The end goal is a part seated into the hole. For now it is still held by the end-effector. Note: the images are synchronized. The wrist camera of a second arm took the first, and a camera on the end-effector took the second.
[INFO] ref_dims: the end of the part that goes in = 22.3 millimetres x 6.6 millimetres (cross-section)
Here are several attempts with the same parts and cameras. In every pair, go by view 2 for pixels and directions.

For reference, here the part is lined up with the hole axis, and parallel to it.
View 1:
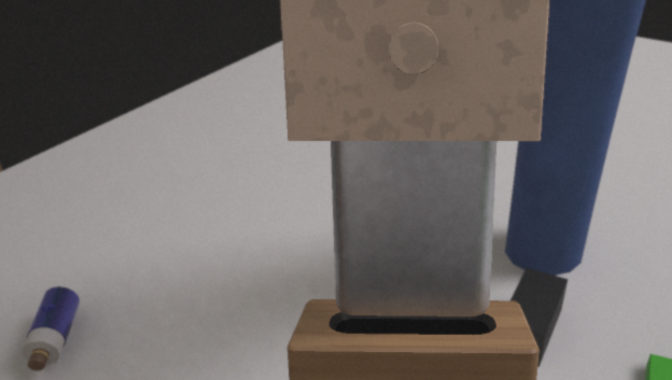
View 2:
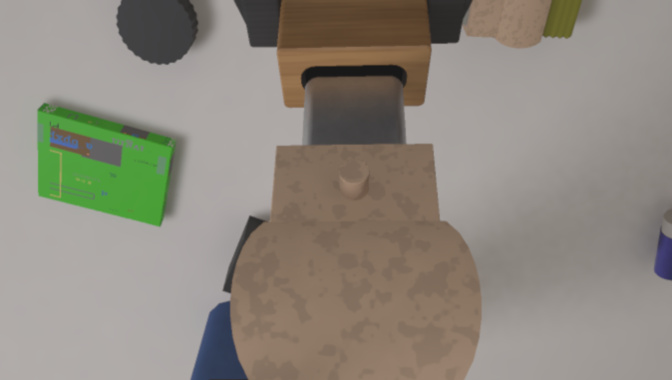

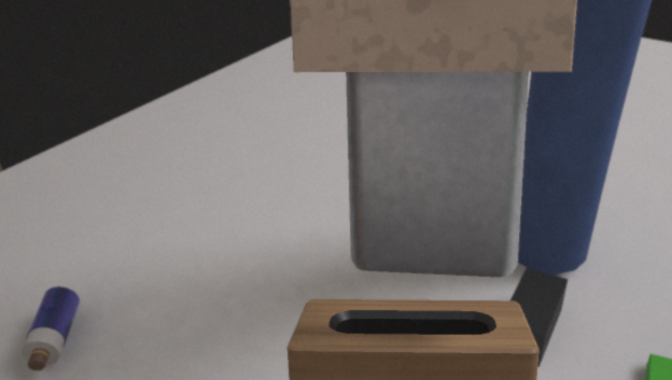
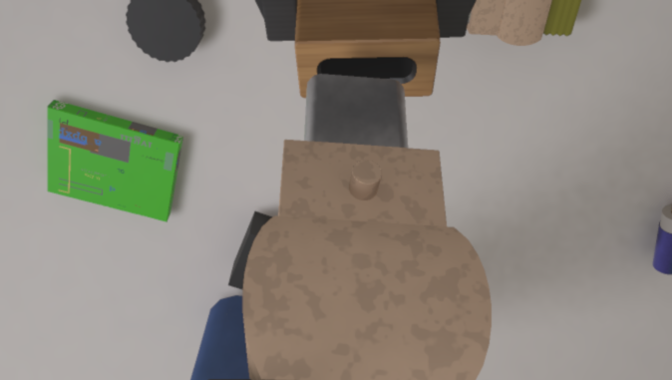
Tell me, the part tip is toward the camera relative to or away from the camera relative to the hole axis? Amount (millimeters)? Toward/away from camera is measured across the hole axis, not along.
toward, 5 mm
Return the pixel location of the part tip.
[355, 87]
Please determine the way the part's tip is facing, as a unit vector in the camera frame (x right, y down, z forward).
[0.02, -0.86, 0.51]
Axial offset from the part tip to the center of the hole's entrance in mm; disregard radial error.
10 mm

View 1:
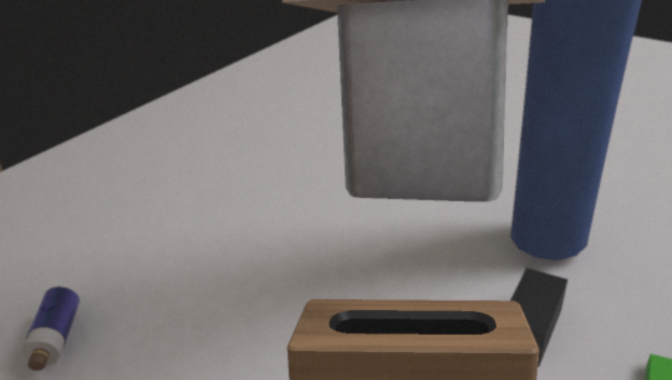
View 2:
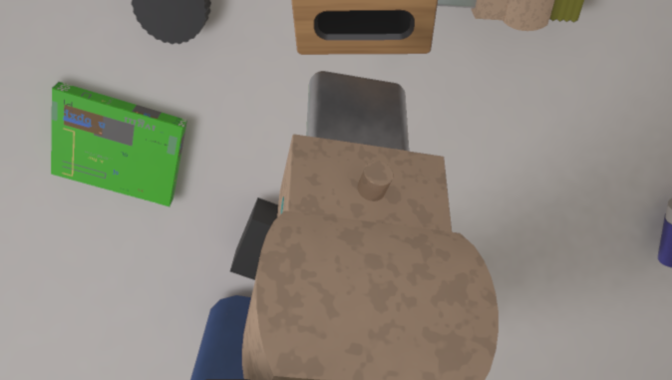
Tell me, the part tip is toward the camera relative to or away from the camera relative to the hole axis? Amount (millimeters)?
away, 2 mm
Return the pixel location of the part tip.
[357, 86]
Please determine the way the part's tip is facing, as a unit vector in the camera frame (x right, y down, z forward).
[0.02, -0.86, 0.51]
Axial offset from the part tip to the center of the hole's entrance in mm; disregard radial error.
19 mm

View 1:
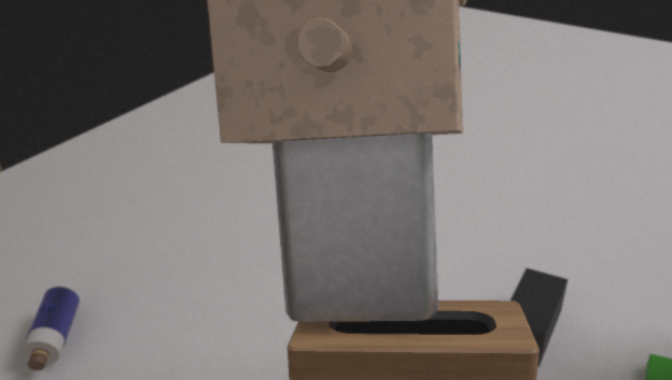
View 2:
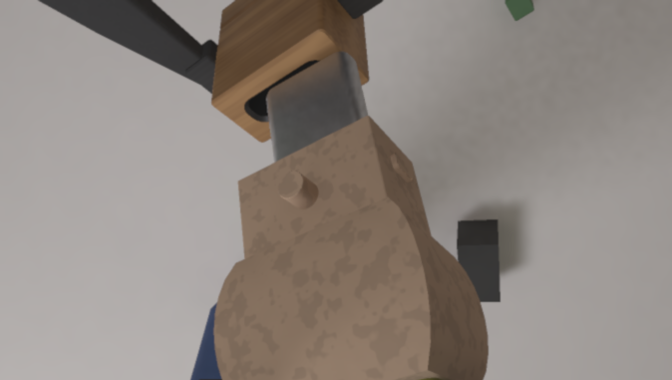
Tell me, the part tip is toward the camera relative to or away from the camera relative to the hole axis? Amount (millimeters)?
toward, 6 mm
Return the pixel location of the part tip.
[309, 79]
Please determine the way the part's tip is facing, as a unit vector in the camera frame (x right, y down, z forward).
[-0.14, -0.87, 0.47]
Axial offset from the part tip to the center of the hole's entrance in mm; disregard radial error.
1 mm

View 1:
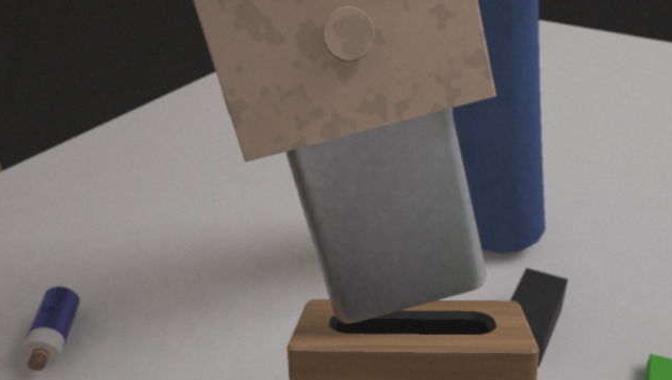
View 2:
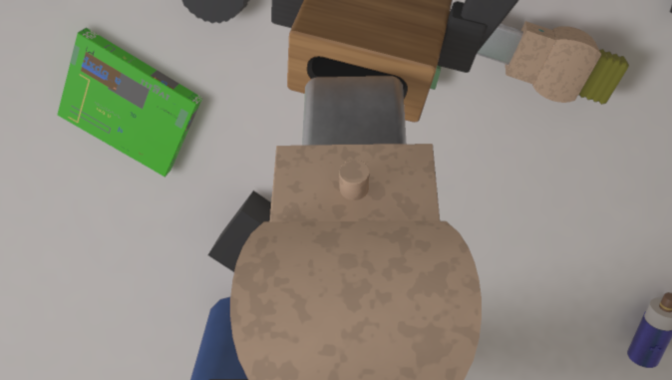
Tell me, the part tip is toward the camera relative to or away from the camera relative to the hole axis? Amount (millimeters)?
toward, 2 mm
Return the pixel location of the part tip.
[353, 87]
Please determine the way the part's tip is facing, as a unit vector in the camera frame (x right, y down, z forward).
[0.02, -0.86, 0.51]
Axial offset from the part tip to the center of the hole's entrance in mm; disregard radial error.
4 mm

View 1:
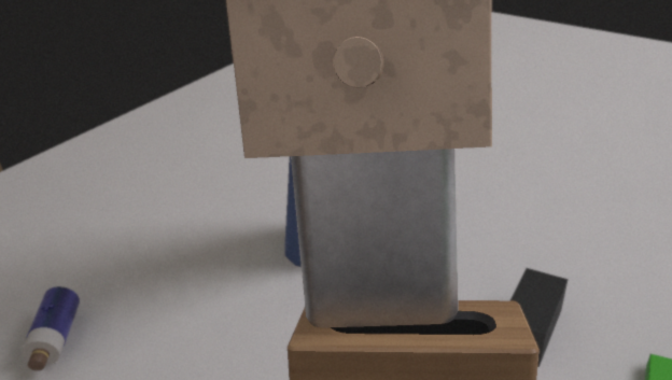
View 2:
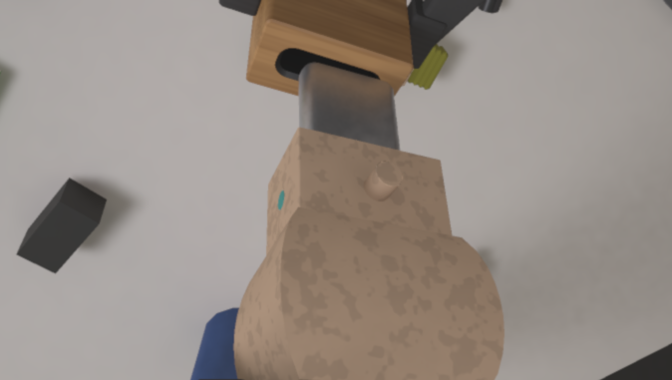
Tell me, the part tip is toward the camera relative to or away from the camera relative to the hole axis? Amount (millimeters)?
away, 2 mm
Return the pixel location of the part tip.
[346, 81]
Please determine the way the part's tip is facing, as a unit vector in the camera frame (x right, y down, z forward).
[-0.03, -0.87, 0.49]
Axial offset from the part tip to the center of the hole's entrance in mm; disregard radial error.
1 mm
